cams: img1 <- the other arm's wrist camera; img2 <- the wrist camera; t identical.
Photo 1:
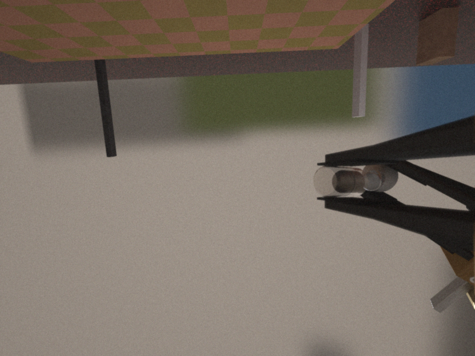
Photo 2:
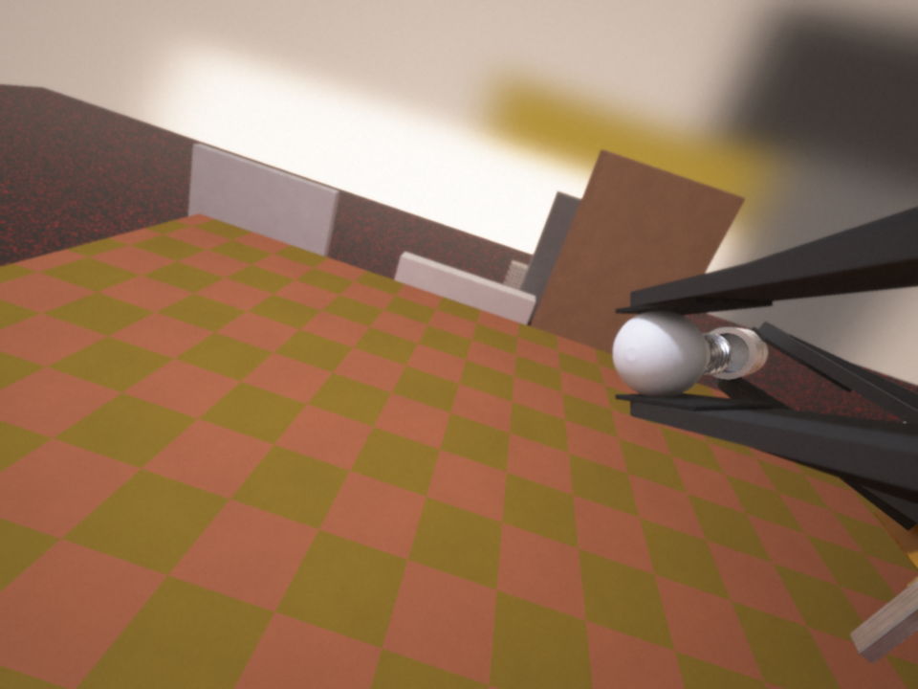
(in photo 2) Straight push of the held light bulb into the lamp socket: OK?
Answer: No. Swing the held light bulb's rear end 17.2° to the right, pivoting on its leading end. Then guide it straight in.
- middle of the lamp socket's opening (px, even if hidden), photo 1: [354, 181]
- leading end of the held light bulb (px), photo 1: [370, 181]
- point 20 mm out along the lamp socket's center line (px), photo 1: [371, 181]
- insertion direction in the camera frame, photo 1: [-0.81, -0.02, -0.59]
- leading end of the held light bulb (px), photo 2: [712, 354]
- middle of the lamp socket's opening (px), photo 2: [726, 353]
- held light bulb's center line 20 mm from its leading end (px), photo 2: [671, 354]
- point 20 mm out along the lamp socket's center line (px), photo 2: [712, 354]
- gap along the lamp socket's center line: 19.0 mm
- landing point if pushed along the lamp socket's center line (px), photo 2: [725, 353]
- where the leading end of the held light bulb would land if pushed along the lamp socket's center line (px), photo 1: [353, 181]
